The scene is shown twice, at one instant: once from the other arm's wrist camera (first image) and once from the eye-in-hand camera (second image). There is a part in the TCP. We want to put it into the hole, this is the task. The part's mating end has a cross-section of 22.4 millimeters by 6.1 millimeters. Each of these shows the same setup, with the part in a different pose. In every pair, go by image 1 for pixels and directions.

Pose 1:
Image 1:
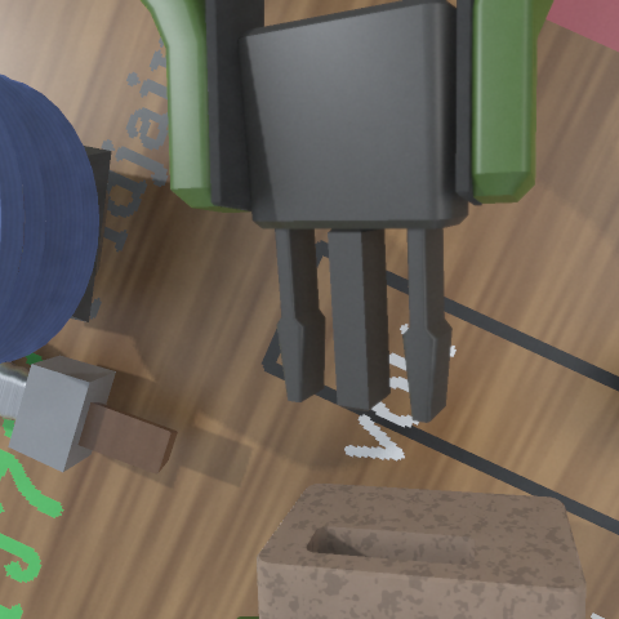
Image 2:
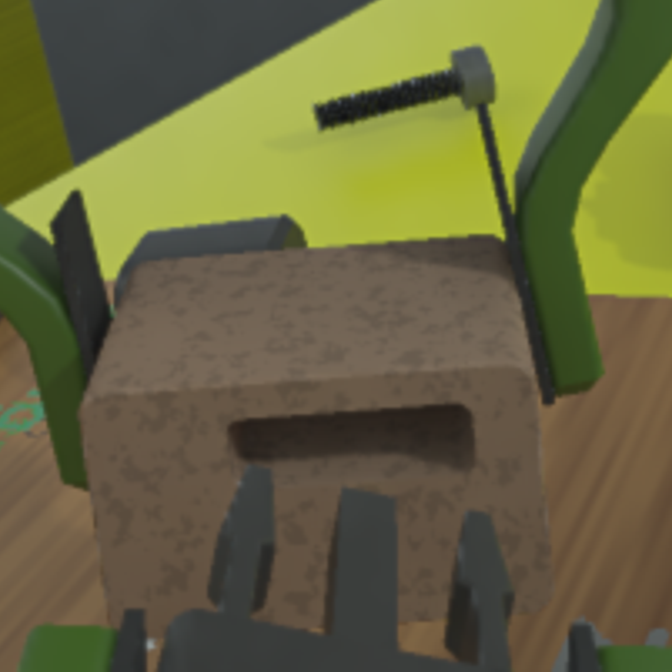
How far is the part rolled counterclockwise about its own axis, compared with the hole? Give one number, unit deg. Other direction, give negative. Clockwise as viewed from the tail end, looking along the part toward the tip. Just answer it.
-16

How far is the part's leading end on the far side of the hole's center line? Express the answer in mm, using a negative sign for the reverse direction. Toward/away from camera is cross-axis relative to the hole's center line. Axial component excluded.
-6.1

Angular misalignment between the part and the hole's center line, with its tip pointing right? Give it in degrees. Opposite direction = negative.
1

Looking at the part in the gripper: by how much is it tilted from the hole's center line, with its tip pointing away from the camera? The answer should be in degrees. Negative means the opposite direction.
5

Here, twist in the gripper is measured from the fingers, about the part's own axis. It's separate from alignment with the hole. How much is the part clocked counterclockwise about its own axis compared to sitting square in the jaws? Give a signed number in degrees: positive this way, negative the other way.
-10

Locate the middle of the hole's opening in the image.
(391, 544)

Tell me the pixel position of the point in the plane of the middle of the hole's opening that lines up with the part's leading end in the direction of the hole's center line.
(368, 568)

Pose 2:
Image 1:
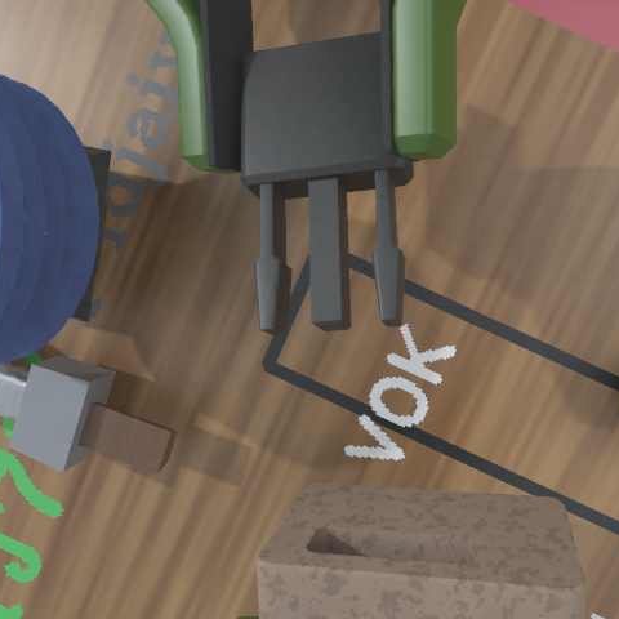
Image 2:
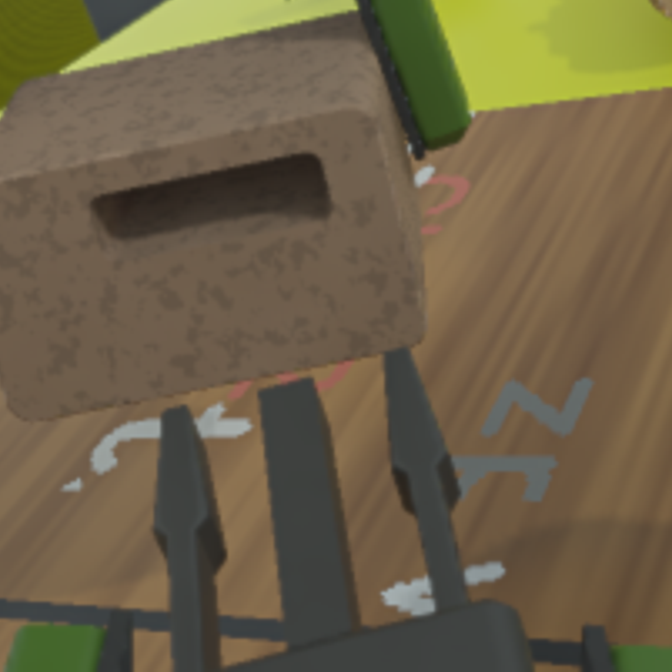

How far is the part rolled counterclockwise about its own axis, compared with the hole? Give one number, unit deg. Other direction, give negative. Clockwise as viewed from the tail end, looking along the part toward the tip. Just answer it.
1

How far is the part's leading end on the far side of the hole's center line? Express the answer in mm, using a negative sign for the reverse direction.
6.3

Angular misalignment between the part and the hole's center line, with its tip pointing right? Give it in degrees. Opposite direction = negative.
1

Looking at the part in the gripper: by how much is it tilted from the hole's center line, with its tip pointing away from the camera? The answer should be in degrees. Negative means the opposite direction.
-19

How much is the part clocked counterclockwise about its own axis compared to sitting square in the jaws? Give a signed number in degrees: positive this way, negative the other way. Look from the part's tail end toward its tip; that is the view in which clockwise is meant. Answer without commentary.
13

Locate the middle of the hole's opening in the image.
(391, 544)

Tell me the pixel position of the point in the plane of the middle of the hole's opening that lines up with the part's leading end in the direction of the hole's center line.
(337, 525)

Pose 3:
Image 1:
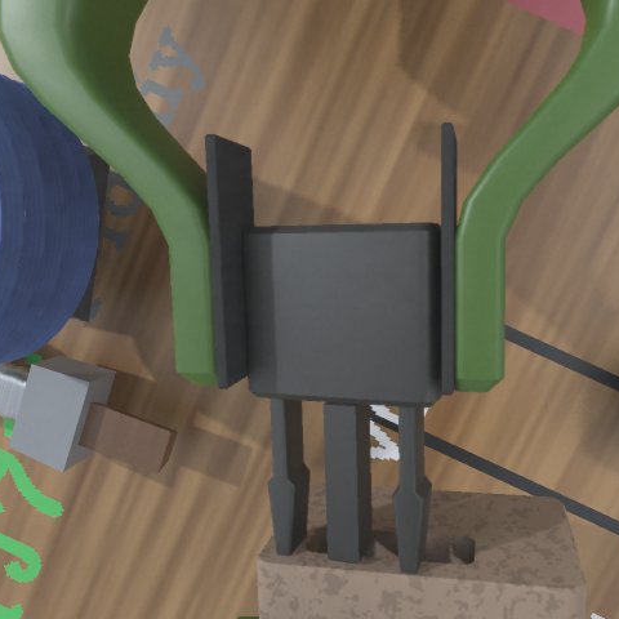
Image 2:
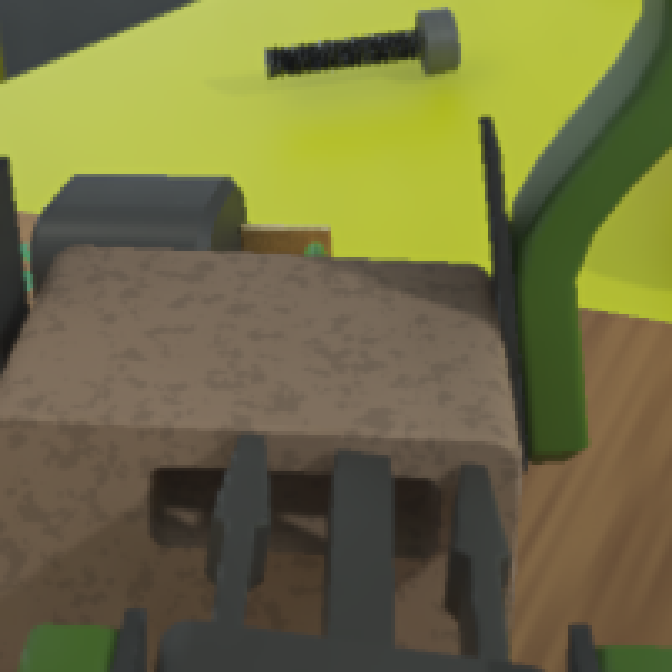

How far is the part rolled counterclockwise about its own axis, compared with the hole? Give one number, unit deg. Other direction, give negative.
-6

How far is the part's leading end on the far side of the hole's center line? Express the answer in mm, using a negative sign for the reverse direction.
-2.1

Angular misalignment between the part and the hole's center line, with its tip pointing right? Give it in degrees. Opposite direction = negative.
0

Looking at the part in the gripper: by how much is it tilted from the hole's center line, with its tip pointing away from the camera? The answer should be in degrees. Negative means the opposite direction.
0

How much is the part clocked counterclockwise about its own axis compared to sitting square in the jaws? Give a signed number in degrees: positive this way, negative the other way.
-7

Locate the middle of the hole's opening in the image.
(391, 544)

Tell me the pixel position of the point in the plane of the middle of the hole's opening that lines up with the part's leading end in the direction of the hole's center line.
(350, 553)

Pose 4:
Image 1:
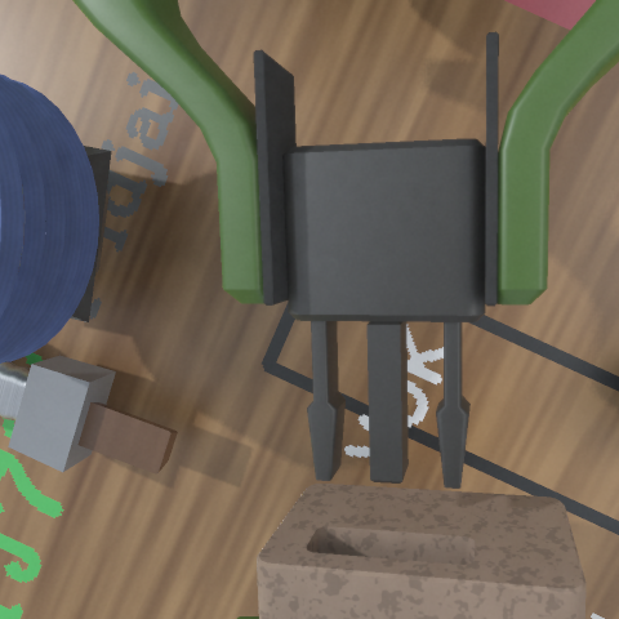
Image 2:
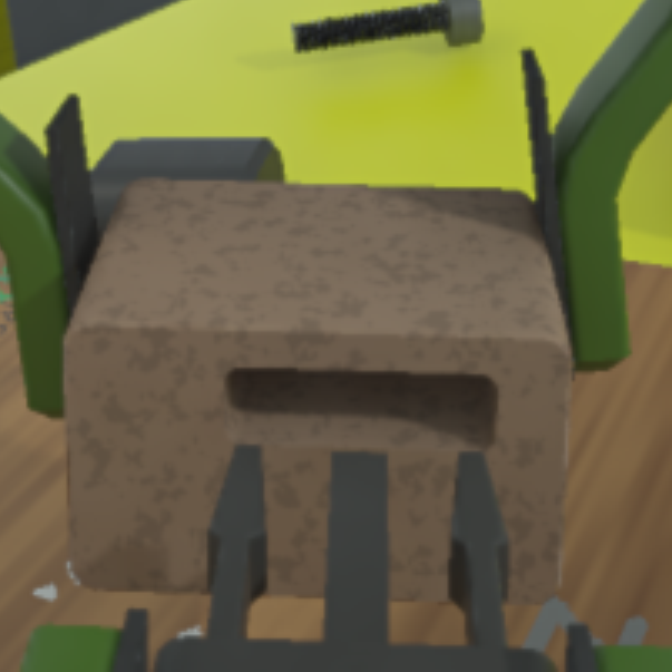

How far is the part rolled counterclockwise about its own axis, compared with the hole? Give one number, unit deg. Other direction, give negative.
0

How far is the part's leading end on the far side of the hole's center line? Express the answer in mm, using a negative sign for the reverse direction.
0.0

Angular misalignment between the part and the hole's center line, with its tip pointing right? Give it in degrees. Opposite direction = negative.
0

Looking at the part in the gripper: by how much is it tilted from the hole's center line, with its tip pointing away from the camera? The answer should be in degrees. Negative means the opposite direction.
0

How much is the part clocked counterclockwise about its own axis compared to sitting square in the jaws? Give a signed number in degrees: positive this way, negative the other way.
0

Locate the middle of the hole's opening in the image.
(391, 544)

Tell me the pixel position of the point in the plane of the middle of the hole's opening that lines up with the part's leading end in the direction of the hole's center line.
(391, 544)

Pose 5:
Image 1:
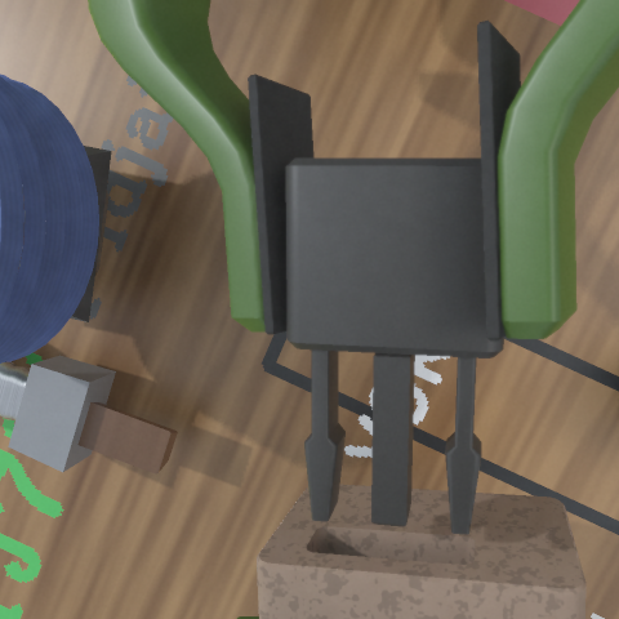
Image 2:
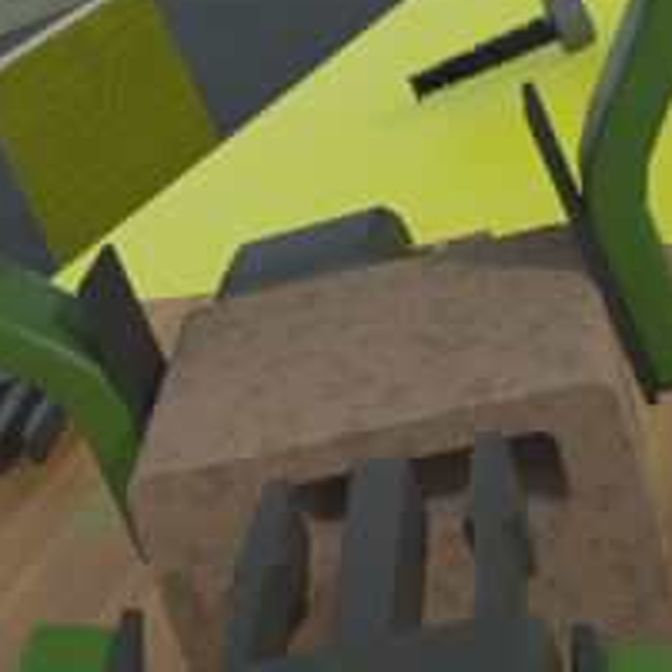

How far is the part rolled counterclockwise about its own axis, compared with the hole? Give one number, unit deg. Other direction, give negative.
2

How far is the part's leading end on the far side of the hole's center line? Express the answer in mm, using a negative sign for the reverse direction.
-6.4

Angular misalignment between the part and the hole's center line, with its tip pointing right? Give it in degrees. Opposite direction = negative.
-2

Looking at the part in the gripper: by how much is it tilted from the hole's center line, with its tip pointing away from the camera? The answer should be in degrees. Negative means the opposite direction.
1

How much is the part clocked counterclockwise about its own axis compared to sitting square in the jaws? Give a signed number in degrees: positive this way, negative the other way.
19

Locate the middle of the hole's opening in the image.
(391, 544)

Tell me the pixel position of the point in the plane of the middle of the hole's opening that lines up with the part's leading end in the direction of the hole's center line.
(392, 569)
